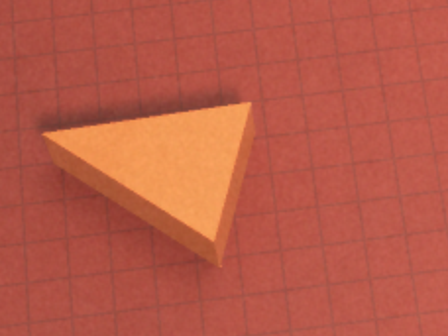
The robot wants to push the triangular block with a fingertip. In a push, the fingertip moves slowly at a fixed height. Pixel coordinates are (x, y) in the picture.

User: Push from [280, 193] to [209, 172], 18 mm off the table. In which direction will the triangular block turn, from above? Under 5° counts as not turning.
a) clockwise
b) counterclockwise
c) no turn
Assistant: c
